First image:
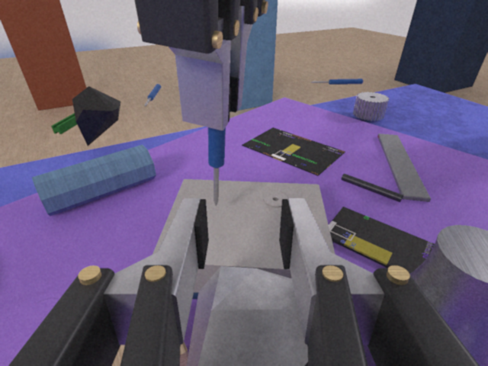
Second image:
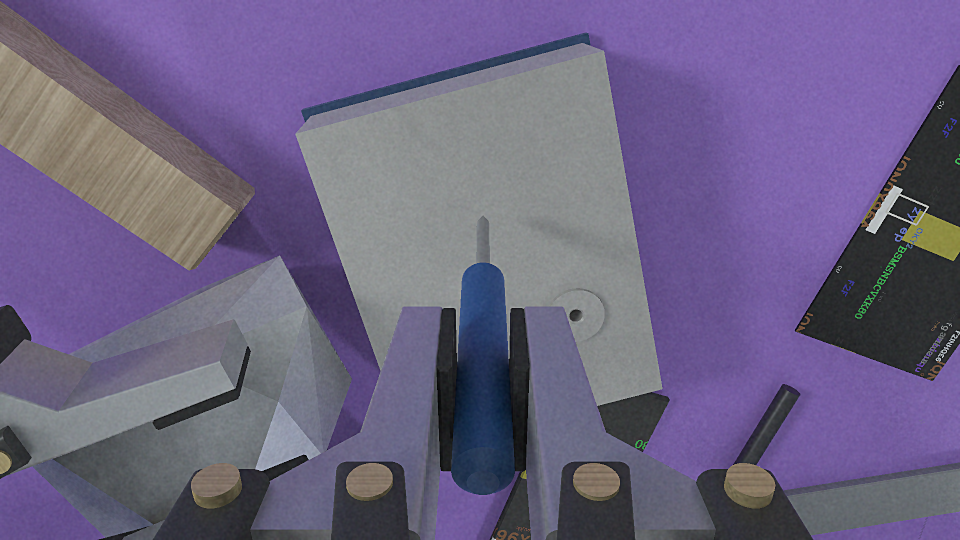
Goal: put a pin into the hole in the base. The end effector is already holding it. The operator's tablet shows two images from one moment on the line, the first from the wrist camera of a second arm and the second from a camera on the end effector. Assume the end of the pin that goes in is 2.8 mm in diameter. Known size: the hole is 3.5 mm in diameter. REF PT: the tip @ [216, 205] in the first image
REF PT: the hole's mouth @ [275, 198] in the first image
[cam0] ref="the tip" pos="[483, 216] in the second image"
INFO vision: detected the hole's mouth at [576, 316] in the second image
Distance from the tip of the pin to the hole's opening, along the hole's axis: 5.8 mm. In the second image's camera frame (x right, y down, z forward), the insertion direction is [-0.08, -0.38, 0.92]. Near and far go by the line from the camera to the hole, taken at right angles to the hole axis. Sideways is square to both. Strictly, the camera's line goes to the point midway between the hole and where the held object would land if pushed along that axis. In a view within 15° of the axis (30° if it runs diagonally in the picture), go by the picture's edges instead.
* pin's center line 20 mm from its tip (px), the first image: [216, 179]
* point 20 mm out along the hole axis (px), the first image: [277, 171]
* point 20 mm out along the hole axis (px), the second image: [593, 354]
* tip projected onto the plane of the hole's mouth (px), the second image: [481, 208]
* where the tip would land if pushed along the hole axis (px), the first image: [216, 213]
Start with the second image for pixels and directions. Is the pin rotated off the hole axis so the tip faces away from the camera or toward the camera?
toward
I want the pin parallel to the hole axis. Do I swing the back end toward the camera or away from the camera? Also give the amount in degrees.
4 degrees toward
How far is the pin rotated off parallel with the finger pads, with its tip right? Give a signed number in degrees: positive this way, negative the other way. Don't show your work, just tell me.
0
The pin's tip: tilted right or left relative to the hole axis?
right
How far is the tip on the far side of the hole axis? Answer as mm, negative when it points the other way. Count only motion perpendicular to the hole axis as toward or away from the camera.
-36.1
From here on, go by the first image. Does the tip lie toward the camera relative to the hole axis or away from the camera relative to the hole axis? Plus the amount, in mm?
14.5 mm toward
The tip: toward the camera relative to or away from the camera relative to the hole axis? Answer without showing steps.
toward
